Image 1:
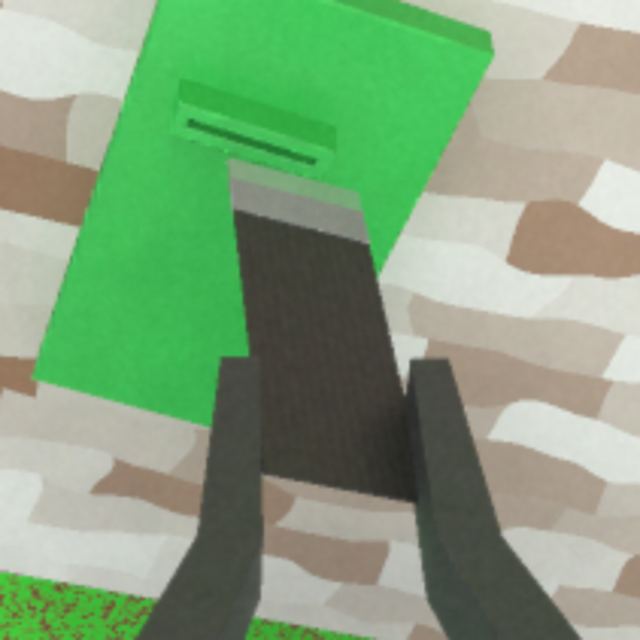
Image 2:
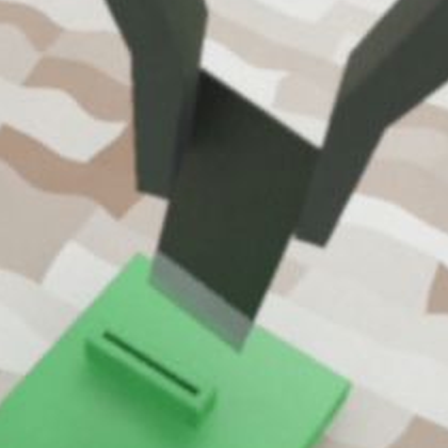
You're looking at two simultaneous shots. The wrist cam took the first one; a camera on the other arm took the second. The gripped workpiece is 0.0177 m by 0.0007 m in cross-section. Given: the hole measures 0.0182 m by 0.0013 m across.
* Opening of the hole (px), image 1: [251, 144]
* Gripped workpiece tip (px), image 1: [293, 177]
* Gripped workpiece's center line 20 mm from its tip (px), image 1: [311, 284]
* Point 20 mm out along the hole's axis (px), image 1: [245, 235]
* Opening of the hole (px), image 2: [150, 362]
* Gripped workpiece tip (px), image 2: [194, 317]
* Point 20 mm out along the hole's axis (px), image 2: [153, 291]
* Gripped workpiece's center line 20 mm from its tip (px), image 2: [217, 247]
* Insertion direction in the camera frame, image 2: [-0.01, 0.54, 0.84]
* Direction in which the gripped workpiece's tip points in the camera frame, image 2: [-0.12, 0.47, 0.87]
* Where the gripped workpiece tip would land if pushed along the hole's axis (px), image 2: [190, 356]
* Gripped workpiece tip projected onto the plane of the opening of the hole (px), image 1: [294, 126]
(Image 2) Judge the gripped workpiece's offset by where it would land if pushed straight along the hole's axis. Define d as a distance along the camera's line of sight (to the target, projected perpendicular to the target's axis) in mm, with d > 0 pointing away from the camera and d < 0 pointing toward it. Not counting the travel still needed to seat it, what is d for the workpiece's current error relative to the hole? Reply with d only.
1.5
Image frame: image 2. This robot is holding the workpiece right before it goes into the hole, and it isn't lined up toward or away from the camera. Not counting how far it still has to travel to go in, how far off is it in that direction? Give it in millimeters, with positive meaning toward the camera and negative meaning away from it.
-1.5 mm
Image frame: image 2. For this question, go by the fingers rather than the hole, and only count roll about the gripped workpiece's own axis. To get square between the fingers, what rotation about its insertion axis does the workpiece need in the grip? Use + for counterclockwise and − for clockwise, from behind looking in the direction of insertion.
20°
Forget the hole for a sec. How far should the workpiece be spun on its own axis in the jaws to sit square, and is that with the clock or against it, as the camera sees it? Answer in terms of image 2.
20 degrees against the clock
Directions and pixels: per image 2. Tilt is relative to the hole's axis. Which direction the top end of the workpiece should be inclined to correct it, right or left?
It should be inclined to the left.
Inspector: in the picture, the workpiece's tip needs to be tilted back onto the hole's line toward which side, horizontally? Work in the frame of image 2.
Right
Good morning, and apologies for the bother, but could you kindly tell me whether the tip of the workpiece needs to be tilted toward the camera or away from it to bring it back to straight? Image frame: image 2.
Toward
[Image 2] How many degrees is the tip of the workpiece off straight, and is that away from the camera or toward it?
4°, away from the camera
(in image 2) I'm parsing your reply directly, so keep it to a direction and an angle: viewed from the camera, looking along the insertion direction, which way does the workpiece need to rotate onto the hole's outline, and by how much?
counterclockwise 2°
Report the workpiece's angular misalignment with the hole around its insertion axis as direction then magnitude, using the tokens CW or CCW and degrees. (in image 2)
CW 2
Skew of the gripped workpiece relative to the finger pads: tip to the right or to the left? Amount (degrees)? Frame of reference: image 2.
4° left
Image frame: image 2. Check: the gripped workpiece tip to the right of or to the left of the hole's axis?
Right
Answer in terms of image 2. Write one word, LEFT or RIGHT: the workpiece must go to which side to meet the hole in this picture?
LEFT
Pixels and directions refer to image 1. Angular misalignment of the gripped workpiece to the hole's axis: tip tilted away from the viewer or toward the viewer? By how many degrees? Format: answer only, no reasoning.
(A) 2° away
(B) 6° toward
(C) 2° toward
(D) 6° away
C
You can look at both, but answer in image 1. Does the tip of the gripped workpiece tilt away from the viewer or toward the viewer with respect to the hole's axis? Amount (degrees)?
2° toward
